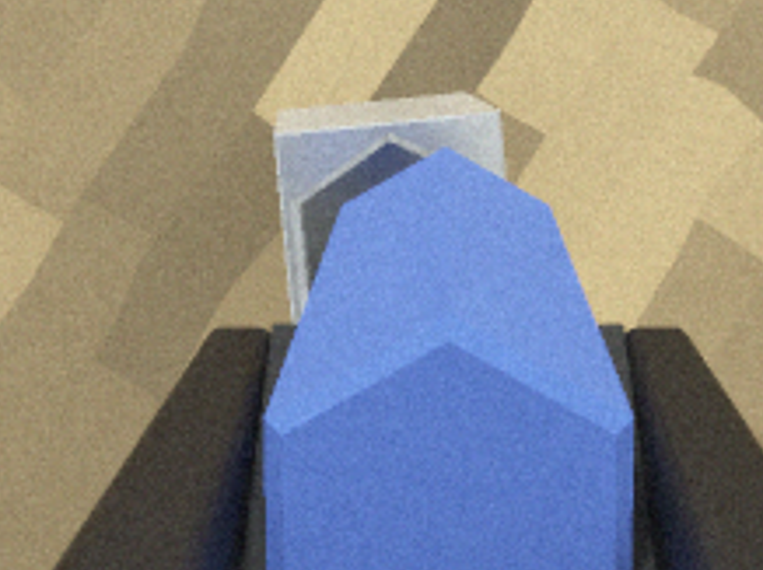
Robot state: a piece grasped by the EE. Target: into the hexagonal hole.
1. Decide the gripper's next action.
Swing the piece's tail end 5 degrees right and 3 degrees toward the top of the picture, pivoting on its tip. Roll it 5 degrees counterclockwise, as seen from its tail end. Shift the piece 2.2 mm left and 4.9 mm toward the bottom of the picture. Then guide it straight in.
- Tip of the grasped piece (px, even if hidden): x=445, y=262
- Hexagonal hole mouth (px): x=399, y=250
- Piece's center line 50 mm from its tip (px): x=447, y=426
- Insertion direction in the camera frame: [-0.09, -0.06, 0.99]
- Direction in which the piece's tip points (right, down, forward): [0.00, -0.11, 0.99]
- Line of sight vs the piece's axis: 13 degrees

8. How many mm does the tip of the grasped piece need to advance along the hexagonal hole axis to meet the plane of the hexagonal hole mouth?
Hard to tell when looking along the axis: roughly 35 to 55 mm. A look from the side would settle it.
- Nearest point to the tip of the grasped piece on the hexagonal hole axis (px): x=423, y=311
